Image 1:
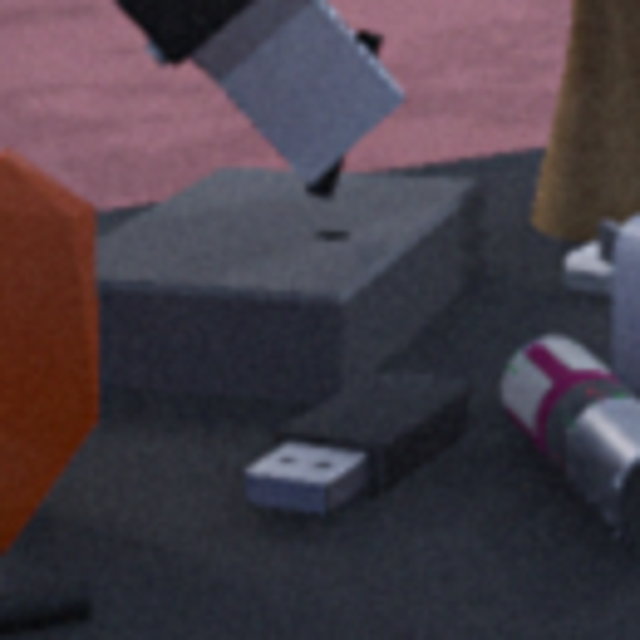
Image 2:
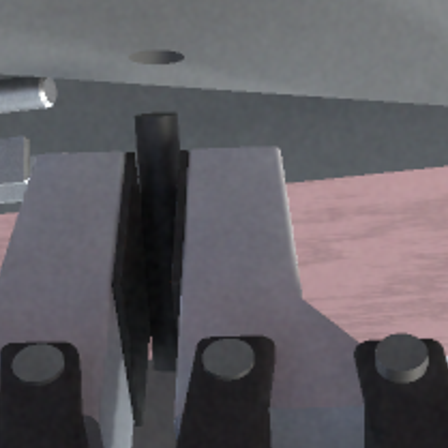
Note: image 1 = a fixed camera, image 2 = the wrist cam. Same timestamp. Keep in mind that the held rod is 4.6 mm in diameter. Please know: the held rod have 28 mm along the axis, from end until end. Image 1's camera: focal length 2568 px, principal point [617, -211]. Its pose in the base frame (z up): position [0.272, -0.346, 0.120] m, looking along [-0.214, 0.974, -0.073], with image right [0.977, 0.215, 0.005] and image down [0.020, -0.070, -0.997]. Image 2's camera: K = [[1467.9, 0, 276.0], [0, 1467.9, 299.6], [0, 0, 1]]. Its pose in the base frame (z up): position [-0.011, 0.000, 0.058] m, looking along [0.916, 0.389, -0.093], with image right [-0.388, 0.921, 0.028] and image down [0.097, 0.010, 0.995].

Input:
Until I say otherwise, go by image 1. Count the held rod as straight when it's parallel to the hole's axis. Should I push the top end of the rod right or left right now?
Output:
Left
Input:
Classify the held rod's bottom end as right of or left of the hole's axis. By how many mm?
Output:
2.3 mm left
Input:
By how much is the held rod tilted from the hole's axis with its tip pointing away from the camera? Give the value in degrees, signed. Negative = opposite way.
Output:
-3
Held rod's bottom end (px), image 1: [318, 195]
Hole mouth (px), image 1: [332, 235]
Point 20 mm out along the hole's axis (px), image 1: [332, 115]
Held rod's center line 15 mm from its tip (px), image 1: [346, 107]
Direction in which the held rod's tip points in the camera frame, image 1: [-0.31, 0.95, -0.01]
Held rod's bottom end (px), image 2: [155, 114]
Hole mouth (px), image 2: [156, 57]
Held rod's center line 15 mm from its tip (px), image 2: [165, 252]
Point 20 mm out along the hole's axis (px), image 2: [160, 239]
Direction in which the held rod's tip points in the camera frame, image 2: [-0.05, -0.97, -0.22]
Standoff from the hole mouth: 6.9 mm
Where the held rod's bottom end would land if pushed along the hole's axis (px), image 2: [154, 51]
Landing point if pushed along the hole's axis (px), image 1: [318, 236]
